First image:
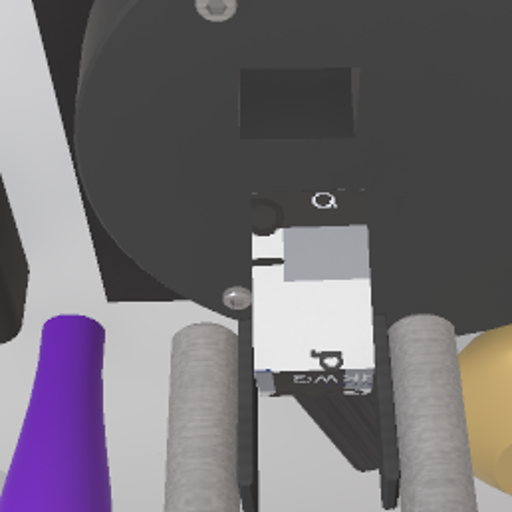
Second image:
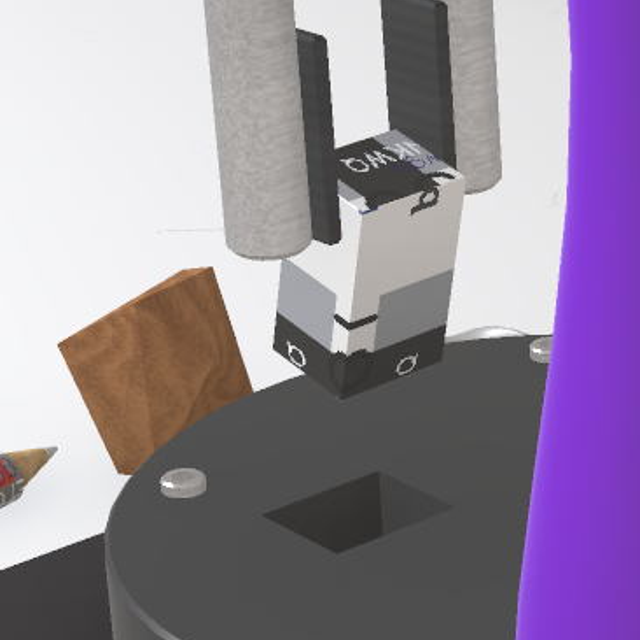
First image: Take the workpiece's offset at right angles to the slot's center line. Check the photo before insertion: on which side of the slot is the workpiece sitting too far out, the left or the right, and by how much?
The right, 1 mm

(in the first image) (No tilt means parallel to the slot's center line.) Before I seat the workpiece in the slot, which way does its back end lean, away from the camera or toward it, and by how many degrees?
Away from the camera, by 14 degrees.

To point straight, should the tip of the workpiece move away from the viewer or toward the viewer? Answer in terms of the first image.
away

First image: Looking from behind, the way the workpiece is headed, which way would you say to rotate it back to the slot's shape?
Clockwise.

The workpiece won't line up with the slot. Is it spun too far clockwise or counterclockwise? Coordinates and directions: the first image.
It's spun 2° too far counterclockwise.

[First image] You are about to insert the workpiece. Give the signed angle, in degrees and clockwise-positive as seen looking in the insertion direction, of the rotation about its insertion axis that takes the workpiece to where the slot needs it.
+2°
